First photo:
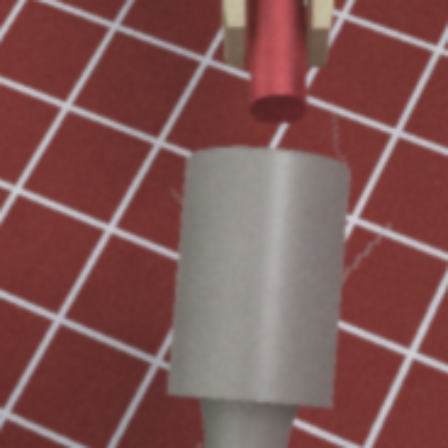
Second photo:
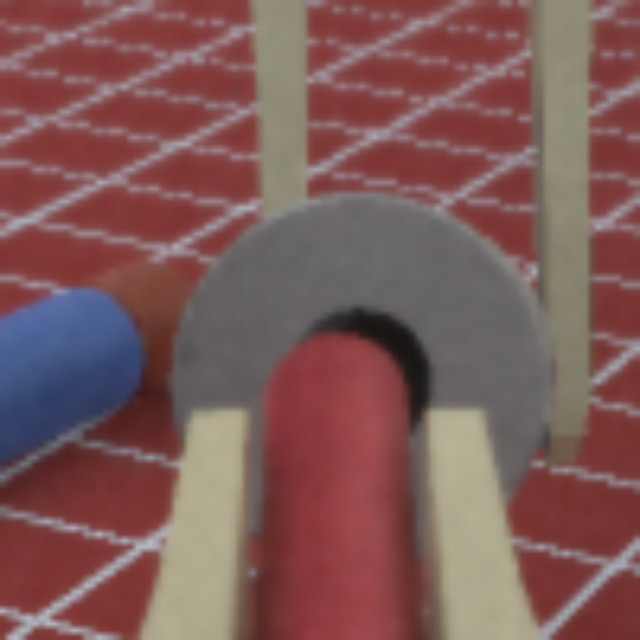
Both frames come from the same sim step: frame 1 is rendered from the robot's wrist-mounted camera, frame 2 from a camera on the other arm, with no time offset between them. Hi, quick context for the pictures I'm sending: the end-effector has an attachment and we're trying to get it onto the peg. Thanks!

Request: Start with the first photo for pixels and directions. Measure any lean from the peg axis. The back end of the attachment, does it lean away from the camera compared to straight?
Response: Yes
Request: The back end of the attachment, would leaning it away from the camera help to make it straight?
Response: No
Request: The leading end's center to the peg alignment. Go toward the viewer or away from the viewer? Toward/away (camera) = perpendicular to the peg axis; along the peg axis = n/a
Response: toward
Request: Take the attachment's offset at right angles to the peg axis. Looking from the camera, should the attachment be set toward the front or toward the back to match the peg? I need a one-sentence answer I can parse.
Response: It should be set toward the front.
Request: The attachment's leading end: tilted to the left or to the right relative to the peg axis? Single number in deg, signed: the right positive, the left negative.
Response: +5
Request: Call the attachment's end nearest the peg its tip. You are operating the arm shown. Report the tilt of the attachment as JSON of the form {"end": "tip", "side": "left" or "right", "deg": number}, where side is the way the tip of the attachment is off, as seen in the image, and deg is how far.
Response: {"end": "tip", "side": "right", "deg": 5}
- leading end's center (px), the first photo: (268, 163)
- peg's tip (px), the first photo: (278, 109)
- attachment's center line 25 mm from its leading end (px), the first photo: (247, 424)
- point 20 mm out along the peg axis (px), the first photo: (279, 301)
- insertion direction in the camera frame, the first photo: [0.01, -0.95, 0.33]
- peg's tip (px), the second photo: (336, 401)
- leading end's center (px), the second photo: (359, 381)
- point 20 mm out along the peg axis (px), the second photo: (335, 254)
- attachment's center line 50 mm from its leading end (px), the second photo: (420, 363)
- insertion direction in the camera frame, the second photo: [0.00, 0.25, -0.97]
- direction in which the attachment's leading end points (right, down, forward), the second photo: [-0.08, -0.05, -1.00]
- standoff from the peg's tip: 5.3 mm
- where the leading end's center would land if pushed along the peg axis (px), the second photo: (360, 425)
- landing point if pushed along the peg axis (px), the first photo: (268, 115)
